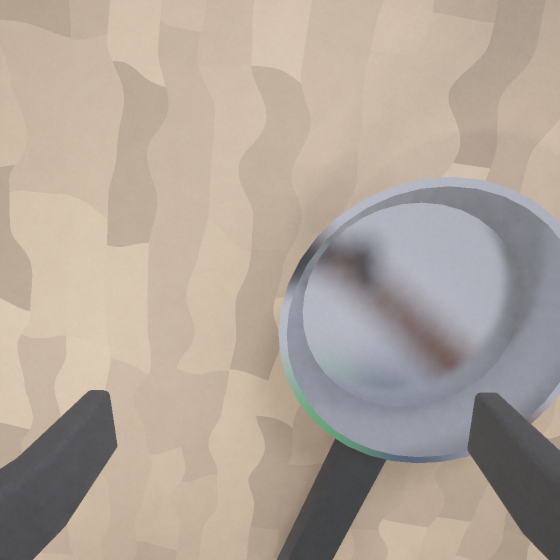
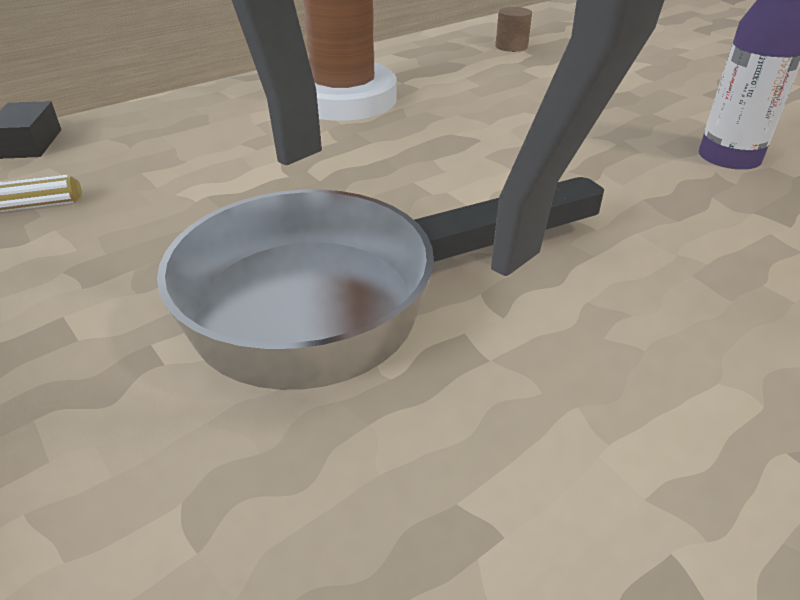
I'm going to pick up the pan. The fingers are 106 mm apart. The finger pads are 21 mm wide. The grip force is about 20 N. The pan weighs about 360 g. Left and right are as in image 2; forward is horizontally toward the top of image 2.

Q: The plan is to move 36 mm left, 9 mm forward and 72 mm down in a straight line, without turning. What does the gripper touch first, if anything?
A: Nothing
